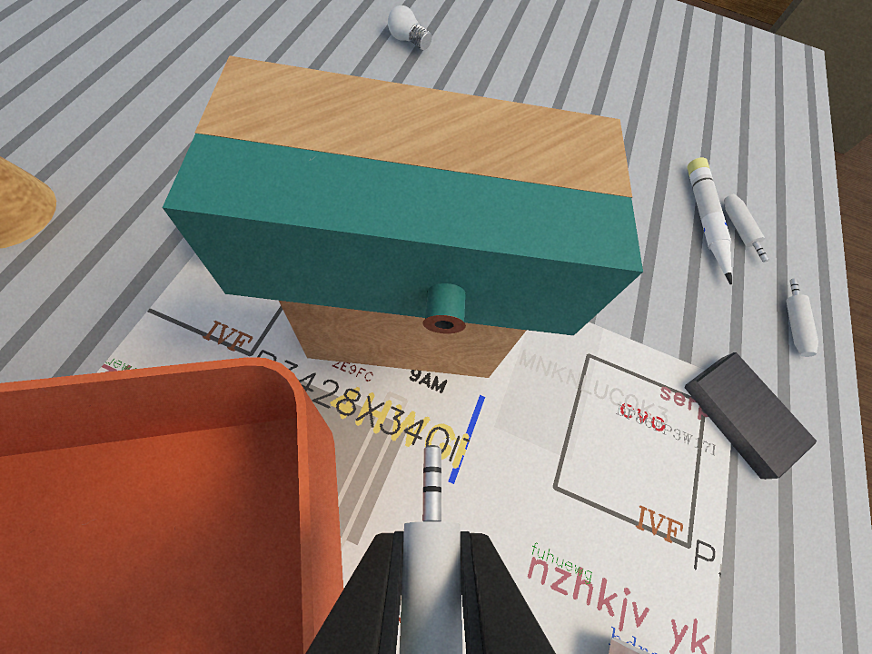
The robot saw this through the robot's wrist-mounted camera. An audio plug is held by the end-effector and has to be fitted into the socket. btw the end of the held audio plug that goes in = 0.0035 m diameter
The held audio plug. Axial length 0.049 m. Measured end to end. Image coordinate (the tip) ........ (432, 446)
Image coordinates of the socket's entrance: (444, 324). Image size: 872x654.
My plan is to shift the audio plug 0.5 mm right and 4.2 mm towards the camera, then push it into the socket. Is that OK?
Not yet. Tilt the audio plug's rear end 4° left and 6° away from the camera, pivoting on its tip. Then make that move, and push it straight in.

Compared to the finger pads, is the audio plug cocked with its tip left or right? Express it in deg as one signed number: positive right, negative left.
0
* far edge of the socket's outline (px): (443, 328)
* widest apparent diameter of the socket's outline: 20 px
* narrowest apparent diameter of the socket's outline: 8 px
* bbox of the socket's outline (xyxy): [434, 320, 454, 328]
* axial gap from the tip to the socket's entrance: 25.0 mm
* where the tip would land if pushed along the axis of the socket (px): (441, 332)
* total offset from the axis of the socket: 4.2 mm
